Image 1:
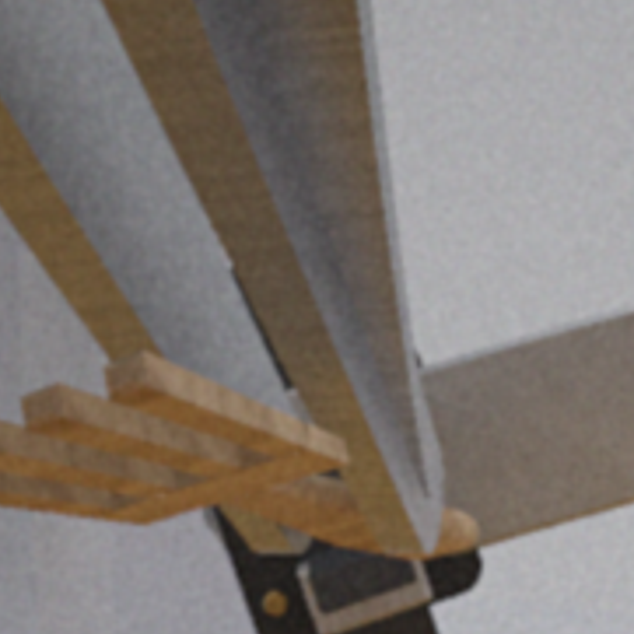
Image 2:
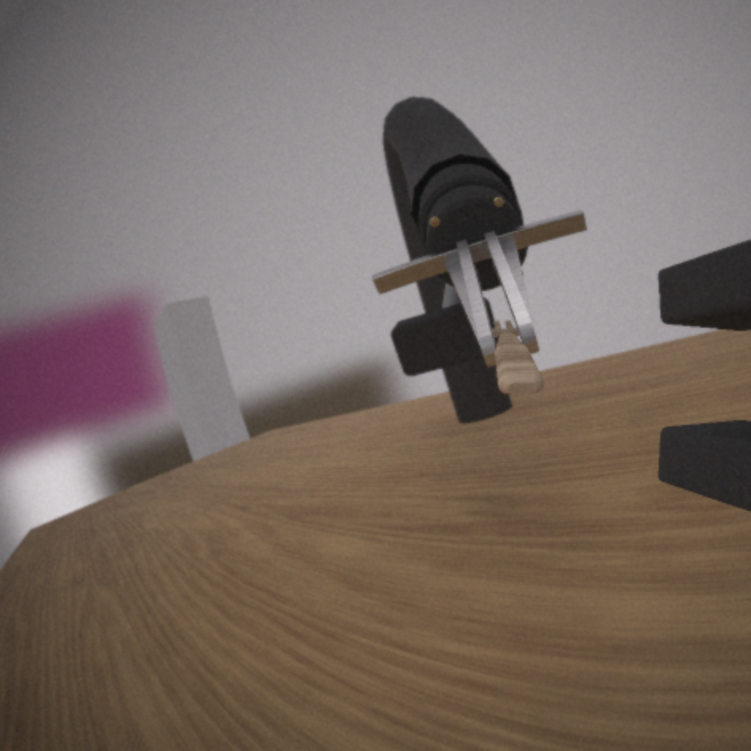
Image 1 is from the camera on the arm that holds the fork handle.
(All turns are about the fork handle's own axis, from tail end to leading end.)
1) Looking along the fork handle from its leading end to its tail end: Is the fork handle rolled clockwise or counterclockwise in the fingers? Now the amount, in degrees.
clockwise, 15°
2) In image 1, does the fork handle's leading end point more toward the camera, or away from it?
away
